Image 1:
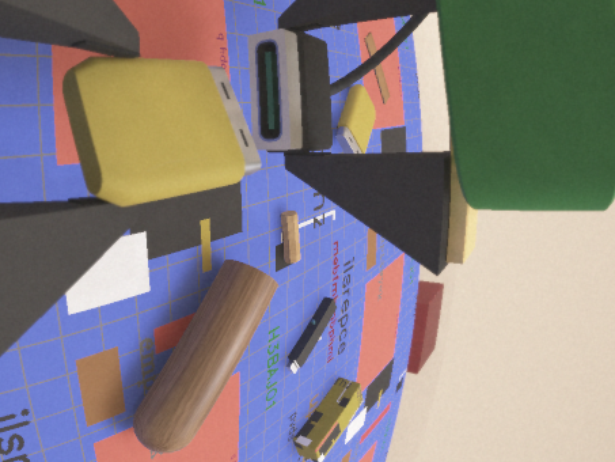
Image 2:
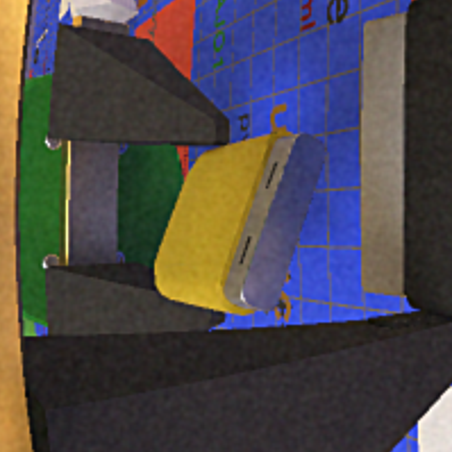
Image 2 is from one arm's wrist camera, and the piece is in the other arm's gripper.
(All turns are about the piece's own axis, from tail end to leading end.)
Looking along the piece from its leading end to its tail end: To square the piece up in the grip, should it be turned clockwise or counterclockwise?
counterclockwise
